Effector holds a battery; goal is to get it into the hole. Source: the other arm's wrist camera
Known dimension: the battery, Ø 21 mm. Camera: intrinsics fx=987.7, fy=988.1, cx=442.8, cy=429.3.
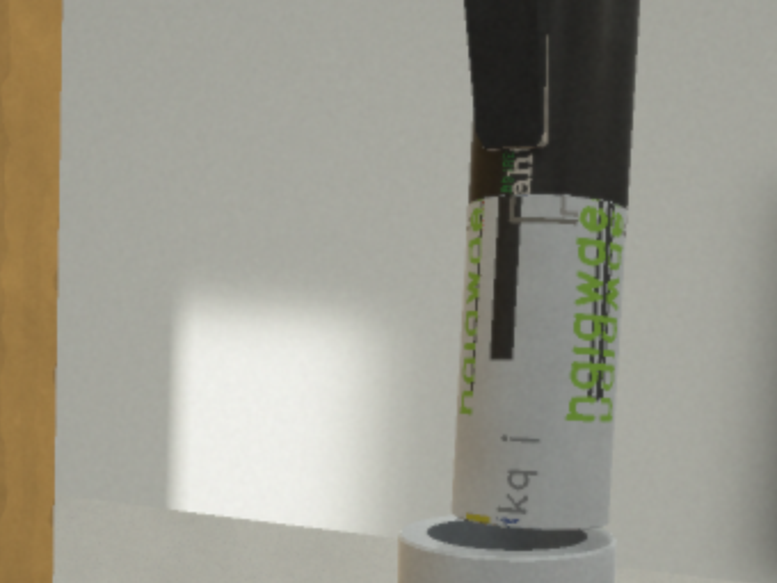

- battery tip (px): [529, 519]
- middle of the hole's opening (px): [506, 533]
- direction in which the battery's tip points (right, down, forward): [-0.05, 1.00, 0.04]
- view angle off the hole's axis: 78.6 degrees
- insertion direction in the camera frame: [-0.02, 1.00, 0.10]
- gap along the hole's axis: 2.0 mm
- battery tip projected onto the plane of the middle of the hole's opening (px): [528, 533]
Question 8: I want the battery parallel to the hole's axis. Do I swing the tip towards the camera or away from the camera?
away
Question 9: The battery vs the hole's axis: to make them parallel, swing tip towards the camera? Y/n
no
